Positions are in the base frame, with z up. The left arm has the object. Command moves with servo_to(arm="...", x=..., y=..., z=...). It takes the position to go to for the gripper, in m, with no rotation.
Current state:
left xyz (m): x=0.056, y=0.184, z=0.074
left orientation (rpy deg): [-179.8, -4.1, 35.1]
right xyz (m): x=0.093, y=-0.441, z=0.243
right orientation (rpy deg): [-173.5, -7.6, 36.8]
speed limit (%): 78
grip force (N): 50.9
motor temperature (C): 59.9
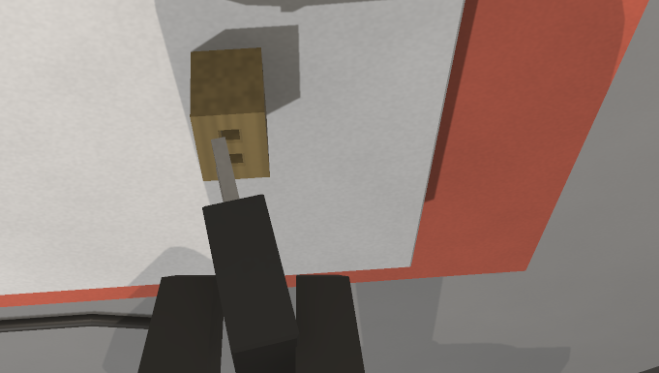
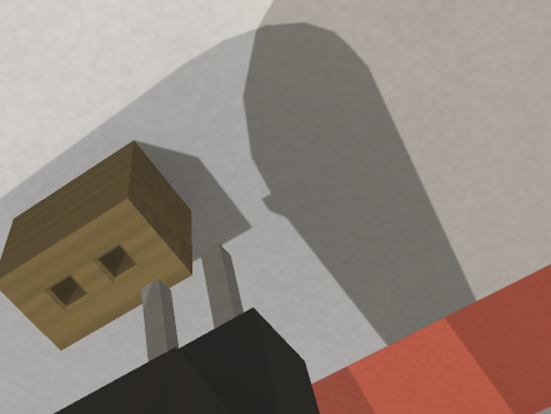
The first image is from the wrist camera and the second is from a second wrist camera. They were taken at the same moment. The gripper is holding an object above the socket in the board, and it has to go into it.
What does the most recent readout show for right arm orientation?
[-173.5, -7.6, 36.8]
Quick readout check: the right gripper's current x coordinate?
0.093
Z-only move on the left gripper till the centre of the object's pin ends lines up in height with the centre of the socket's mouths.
servo_to(arm="left", x=0.056, y=0.184, z=0.066)
